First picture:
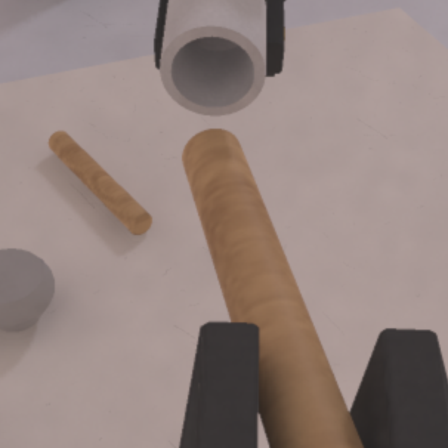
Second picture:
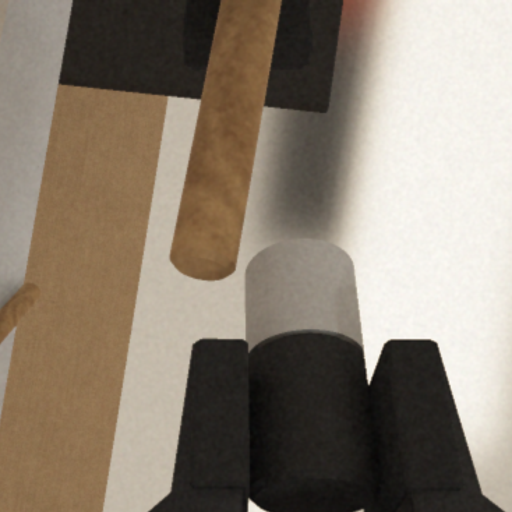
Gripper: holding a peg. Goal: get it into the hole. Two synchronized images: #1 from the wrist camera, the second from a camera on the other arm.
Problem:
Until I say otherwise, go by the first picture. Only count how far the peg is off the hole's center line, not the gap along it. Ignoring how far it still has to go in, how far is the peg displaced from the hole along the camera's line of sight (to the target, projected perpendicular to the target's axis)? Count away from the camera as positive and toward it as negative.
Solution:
+16.8 mm

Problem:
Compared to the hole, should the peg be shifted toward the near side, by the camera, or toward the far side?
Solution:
Toward the near side, 16.8 mm.

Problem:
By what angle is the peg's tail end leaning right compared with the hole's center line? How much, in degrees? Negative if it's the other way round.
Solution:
14

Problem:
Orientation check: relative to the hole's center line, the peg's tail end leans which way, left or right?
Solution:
right

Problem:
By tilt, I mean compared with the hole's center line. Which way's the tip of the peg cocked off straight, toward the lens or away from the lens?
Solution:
Away

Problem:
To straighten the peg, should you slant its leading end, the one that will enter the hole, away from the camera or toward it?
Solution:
toward

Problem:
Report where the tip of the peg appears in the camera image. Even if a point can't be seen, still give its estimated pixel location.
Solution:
(210,151)

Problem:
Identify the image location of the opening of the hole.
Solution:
(212,73)

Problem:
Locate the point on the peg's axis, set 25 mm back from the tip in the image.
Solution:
(239,234)

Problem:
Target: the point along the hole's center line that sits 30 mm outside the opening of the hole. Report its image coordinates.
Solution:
(203,201)

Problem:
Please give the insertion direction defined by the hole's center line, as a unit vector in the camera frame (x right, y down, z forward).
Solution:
[0.04, -0.85, 0.52]

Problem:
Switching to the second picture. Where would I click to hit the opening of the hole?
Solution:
(299,275)

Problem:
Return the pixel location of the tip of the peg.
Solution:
(201,269)

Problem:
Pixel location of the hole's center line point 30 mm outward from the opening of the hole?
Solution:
(291,153)

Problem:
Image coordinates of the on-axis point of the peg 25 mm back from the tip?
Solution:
(224,146)

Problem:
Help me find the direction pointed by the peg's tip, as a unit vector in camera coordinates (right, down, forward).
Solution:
[-0.16, 0.95, -0.28]

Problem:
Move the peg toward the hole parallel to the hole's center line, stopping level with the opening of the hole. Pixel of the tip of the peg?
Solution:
(201,276)

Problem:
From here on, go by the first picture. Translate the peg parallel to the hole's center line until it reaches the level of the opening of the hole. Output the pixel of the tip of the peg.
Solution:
(210,146)

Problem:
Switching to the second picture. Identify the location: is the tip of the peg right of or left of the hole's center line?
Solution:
left

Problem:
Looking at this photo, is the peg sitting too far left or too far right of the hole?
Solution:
It's sitting too far left.

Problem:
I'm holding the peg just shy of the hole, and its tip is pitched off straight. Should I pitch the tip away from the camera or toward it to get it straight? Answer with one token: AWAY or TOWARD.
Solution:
TOWARD

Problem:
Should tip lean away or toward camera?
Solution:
toward
